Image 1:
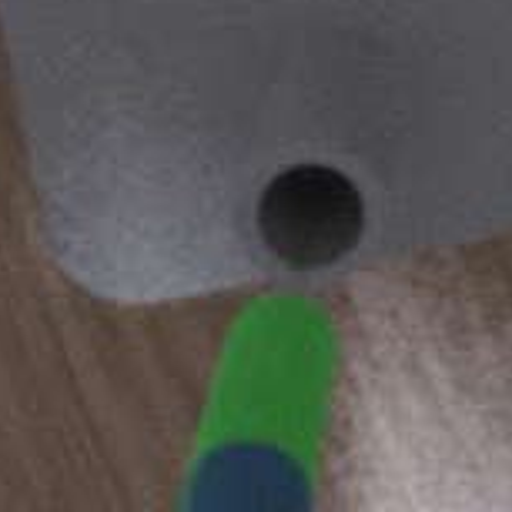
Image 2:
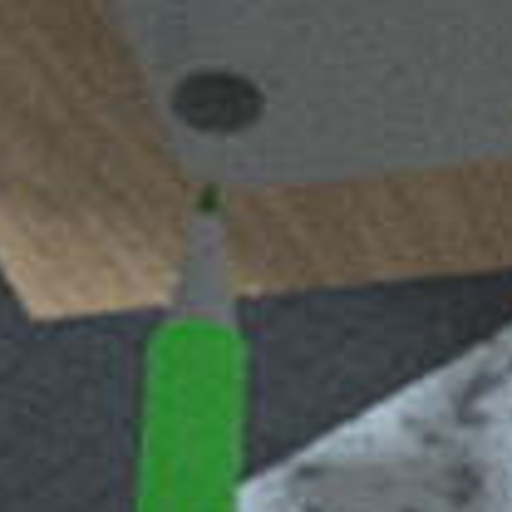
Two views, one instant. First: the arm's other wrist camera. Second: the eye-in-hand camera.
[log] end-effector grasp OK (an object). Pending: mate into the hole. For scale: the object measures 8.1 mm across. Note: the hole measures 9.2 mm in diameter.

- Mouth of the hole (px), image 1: [311, 216]
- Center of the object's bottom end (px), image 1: [301, 264]
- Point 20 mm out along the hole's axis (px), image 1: [290, 300]
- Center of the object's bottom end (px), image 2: [210, 183]
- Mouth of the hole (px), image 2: [217, 103]
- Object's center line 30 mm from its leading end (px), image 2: [190, 473]
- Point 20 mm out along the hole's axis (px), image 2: [205, 271]
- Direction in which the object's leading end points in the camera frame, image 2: [-0.03, -0.83, 0.56]
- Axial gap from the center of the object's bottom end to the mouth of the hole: 10.4 mm
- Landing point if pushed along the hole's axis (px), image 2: [217, 99]
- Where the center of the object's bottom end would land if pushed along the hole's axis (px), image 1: [311, 222]

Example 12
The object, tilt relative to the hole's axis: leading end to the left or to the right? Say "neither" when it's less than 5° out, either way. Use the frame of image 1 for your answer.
neither

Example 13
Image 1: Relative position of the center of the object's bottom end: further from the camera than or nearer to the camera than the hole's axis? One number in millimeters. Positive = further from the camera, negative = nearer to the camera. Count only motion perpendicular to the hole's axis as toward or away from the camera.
+0.5

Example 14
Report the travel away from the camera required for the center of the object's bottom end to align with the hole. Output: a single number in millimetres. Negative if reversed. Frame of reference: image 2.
+0.6
